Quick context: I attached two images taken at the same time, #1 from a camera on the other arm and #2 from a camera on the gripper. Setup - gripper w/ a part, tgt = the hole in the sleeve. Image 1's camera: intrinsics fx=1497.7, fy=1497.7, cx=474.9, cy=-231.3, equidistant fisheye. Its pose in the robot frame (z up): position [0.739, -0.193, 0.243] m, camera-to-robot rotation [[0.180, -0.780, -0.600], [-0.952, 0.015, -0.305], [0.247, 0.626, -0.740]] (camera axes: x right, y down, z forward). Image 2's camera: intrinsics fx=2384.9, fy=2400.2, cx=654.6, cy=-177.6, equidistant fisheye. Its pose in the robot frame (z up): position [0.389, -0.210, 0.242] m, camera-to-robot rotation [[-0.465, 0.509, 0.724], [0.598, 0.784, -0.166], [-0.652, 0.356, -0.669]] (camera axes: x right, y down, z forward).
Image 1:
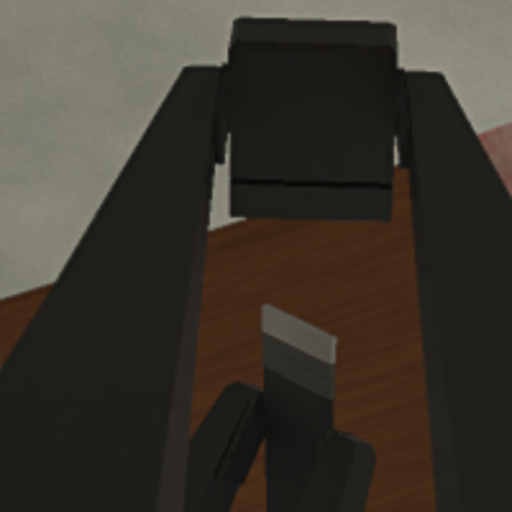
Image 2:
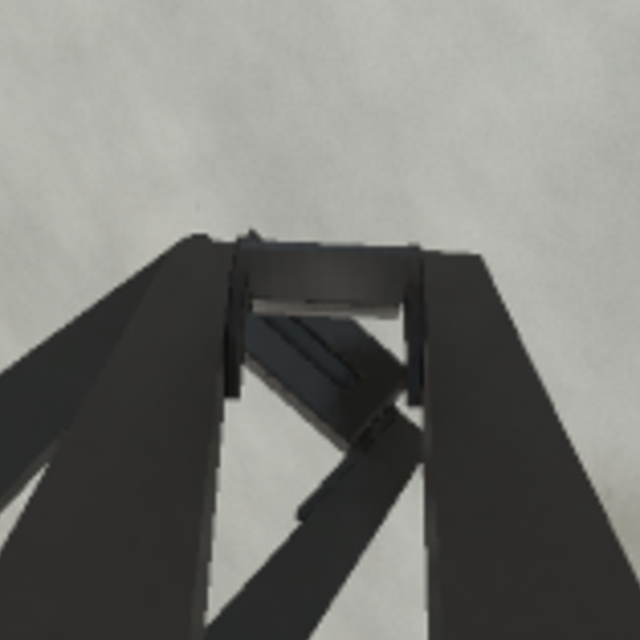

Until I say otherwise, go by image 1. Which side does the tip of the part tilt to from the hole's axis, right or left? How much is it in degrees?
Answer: 0 degrees
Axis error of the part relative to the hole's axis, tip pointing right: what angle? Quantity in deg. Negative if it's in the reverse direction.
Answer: 0
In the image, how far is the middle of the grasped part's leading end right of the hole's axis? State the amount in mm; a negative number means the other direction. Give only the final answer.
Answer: -1.5
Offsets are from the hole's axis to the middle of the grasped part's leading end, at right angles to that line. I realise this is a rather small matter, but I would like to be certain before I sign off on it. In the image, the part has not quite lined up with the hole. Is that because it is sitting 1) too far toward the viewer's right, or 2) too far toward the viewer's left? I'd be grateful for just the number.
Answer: 2
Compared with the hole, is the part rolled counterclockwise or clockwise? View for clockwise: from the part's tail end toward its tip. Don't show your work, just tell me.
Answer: counterclockwise
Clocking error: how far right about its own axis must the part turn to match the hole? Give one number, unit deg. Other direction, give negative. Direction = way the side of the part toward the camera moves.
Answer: +39
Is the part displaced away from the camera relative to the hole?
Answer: Yes
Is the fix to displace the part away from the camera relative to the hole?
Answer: No
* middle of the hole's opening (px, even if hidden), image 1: [311, 204]
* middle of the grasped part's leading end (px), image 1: [298, 321]
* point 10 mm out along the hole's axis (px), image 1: [310, 270]
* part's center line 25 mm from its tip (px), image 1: [298, 464]
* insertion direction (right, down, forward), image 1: [0.06, -0.97, -0.22]
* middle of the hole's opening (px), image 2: [300, 336]
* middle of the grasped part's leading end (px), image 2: [326, 310]
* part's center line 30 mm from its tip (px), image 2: [328, 265]
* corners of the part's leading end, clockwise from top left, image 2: [254, 301], [398, 308], [397, 319], [254, 313]
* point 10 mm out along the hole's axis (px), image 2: [299, 325]
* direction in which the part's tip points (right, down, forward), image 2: [-0.14, 0.31, 0.94]
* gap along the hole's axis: 19.4 mm
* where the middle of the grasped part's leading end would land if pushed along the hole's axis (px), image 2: [325, 333]
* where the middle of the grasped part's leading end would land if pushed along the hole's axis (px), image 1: [299, 197]
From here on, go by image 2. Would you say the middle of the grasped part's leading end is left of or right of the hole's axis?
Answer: right
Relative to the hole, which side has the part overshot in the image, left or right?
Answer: Right
